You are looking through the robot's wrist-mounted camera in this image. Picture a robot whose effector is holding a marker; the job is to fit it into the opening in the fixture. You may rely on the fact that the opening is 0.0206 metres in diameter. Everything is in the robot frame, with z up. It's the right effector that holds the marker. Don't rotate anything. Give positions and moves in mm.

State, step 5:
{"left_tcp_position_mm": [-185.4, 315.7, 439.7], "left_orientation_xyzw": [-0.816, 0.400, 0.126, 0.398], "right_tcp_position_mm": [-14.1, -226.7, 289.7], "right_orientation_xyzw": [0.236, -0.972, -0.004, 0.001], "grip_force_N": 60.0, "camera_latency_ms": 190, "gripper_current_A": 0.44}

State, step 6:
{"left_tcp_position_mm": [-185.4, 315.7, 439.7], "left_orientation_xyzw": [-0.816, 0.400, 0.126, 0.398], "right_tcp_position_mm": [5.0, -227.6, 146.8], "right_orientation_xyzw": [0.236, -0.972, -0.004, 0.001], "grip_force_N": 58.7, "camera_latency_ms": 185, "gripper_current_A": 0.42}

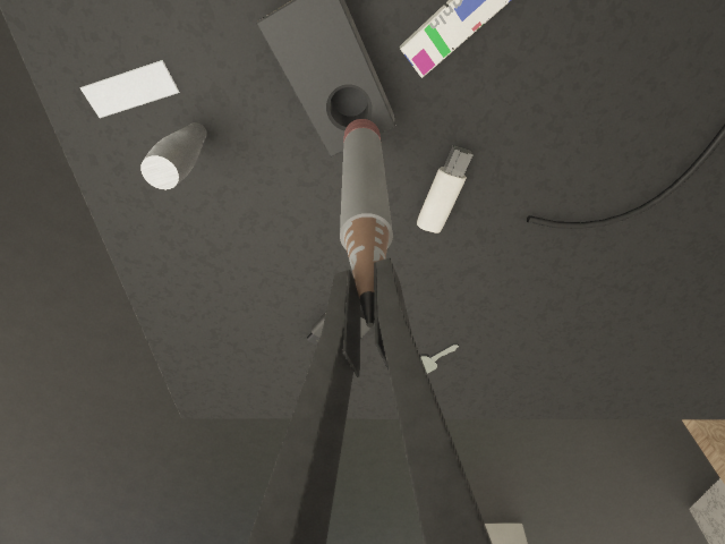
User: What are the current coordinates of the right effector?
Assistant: [5.0, -227.6, 146.8]
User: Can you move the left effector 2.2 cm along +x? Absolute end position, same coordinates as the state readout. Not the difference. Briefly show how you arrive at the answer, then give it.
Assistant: Now at [-185.4, 315.7, 439.7]
Move by [22.0, 0.0, 0.0]
x: -185.4 + 22.0 = -163.4
y: 315.7 + 0.0 = 315.7
z: 439.7 + 0.0 = 439.7
=> [-163.4, 315.7, 439.7]
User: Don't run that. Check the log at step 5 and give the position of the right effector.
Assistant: [-14.1, -226.7, 289.7]
